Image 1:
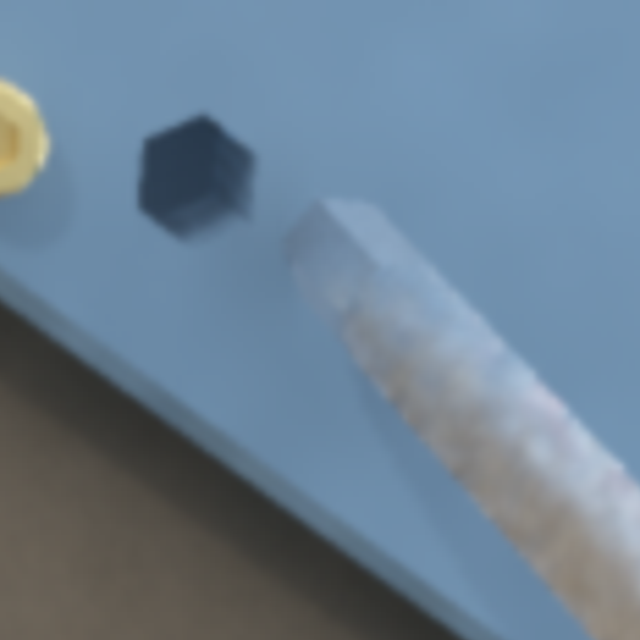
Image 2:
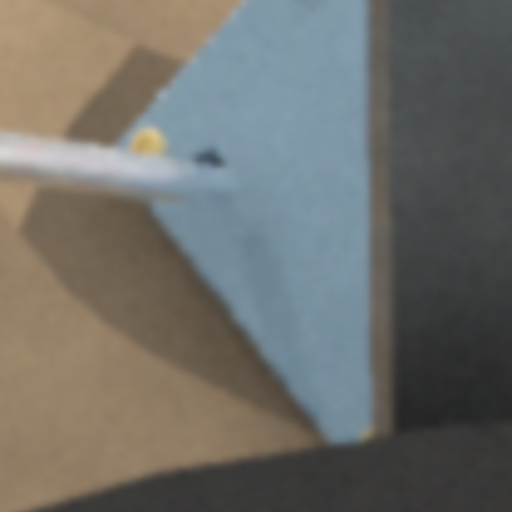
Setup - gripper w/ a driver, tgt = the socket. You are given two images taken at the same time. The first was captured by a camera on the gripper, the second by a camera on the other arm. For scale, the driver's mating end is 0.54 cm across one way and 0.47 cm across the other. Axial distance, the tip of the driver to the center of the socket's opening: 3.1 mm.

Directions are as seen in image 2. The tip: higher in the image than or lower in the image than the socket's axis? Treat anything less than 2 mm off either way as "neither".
neither
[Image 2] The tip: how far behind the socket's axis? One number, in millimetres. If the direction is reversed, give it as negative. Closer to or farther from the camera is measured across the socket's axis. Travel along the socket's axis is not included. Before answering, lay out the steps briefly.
Image 2: tip at (223, 187), socket at (206, 170)
Image 1: tip at (335, 248), socket at (197, 181)
Let g be the gap along the axis, d the offset away from image 2's camera, and s the offset downward in image 2
s ≈ 1.3 mm
In image 2 it looks -2.8 mm out along the axis: 0.6 g + 0.8 d = -2.8
In image 1 it looks 6.5 mm out along the axis: 0.32 g - 0.87 d + 0.38 s = 6.5
Solving: g = 3.0 mm, d = -5.8 mm
Answer: -5.8
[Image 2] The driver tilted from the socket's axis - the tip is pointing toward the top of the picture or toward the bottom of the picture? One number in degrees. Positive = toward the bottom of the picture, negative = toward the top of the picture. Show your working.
Tip at (223, 187)
30 mm back along its center line: (68, 165)
If it were straight, that would be at (74, 134)
The difference has a component of 31.3 px toward the bottom of the picture
At about 8.85 px/mm, that's 31.3 / 8.85 = 3.5 mm
Its rear end leans asin(3.5 / 30) = 7° that way, so its tip points toward the top of the picture
Answer: -7
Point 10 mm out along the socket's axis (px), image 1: (261, 227)
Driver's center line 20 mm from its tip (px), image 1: (476, 405)
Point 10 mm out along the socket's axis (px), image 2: (160, 154)
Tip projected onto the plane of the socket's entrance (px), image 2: (237, 192)
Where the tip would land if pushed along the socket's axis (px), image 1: (314, 234)
